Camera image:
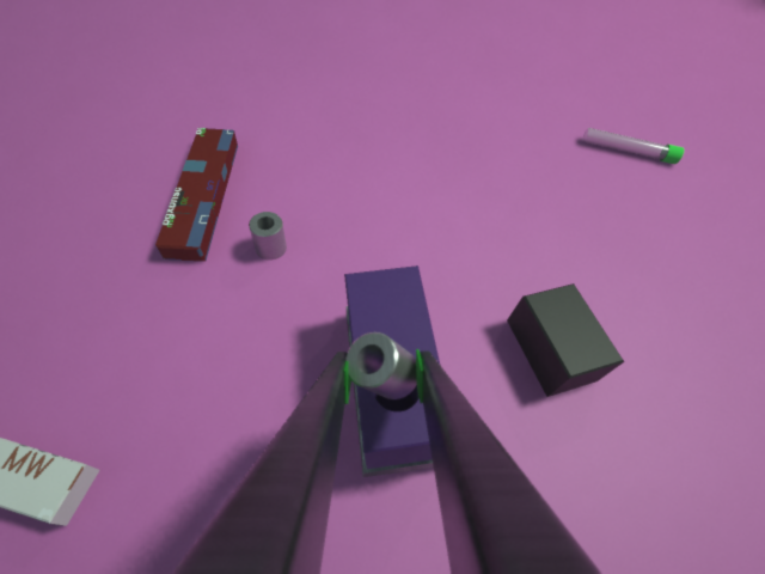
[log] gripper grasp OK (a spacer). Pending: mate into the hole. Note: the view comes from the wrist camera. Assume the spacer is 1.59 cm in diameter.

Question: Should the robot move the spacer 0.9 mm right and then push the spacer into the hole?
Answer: Not yet. Swing the spacer's tail end 22° right and 10° to the far side, pivoting on its leading end. Then make that move, and push it straight in.

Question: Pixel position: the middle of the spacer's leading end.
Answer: (395, 373)

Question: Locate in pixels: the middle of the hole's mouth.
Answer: (397, 388)

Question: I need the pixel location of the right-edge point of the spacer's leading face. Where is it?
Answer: (419, 373)

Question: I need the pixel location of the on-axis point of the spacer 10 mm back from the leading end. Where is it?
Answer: (382, 366)

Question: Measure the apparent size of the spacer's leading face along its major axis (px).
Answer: 51 px

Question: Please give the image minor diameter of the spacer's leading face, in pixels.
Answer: 46 px

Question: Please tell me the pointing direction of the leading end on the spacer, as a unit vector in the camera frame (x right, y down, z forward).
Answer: [0.39, 0.37, 0.84]

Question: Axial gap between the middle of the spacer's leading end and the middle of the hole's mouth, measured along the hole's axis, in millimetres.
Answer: 13.9 mm

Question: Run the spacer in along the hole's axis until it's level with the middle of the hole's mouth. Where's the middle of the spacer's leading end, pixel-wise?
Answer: (394, 388)

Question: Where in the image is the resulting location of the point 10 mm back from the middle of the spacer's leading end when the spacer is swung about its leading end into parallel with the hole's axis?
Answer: (396, 361)
